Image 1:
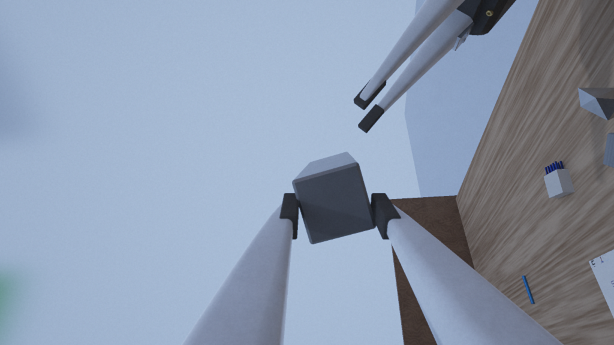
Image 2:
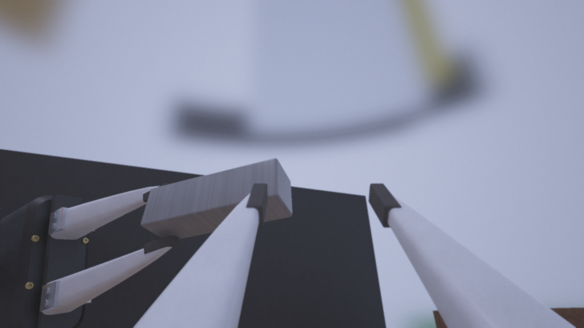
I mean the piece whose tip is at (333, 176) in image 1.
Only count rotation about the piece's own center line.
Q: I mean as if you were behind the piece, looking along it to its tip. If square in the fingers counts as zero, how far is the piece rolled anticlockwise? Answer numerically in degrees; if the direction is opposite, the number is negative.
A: 16

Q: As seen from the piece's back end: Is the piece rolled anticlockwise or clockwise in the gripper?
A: Anticlockwise

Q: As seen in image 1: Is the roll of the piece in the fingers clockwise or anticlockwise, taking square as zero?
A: Anticlockwise

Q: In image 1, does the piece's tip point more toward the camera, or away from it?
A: Away

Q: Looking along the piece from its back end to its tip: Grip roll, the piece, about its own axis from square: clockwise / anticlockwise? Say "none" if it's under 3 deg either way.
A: Anticlockwise
